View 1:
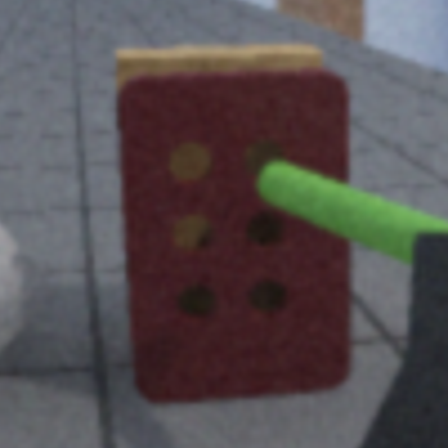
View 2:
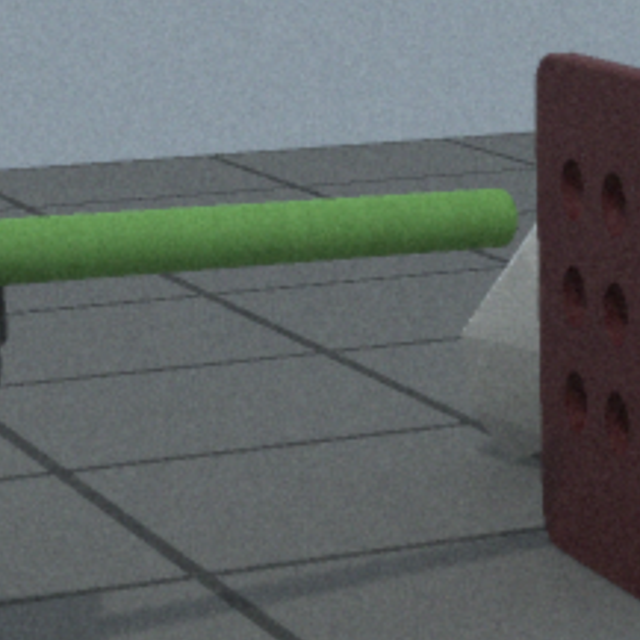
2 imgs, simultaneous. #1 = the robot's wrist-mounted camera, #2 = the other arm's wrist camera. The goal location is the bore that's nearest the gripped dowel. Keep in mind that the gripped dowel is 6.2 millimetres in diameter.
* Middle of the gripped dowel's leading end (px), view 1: (276, 182)
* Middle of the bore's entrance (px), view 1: (264, 160)
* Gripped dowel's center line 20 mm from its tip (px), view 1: (338, 208)
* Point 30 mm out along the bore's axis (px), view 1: (295, 210)
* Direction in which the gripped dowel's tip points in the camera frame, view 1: [-0.48, -0.05, 0.87]
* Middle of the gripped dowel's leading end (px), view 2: (502, 217)
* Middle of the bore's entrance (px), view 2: (614, 204)
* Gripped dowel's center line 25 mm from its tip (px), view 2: (299, 231)
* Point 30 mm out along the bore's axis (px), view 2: (344, 224)
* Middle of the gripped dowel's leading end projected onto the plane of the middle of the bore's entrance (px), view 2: (614, 209)
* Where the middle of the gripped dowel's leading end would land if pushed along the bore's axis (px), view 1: (264, 164)
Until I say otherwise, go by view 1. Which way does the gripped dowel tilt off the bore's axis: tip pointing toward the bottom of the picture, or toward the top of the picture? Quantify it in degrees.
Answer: 3° down
